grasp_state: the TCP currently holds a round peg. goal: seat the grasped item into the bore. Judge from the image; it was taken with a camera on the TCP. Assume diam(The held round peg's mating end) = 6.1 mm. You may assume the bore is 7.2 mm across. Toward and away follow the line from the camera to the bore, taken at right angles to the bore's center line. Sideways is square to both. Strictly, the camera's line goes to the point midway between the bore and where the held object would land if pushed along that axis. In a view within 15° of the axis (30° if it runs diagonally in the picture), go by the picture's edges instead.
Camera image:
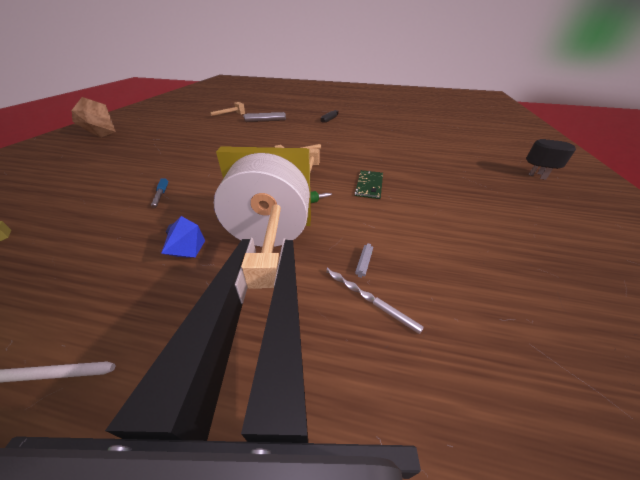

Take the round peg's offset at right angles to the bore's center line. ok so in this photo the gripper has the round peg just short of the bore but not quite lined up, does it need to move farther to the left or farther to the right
farther to the left
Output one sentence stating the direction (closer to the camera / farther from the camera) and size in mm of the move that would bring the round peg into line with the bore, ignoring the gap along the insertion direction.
Move it 3.9 mm farther from the camera.
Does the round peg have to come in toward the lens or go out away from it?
out
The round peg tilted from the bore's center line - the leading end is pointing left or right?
left
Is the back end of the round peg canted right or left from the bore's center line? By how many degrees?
right, 2°
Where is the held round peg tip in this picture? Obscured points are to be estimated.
(276, 208)
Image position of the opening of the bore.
(263, 205)
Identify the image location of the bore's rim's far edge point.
(262, 209)
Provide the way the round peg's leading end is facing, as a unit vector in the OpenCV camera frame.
[-0.02, -0.65, 0.76]
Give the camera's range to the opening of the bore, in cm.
18.5 cm
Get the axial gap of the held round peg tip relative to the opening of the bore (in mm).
4.0 mm
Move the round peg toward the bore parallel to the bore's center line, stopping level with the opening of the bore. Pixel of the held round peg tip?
(277, 204)
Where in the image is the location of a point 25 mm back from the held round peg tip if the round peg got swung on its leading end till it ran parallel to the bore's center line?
(269, 231)
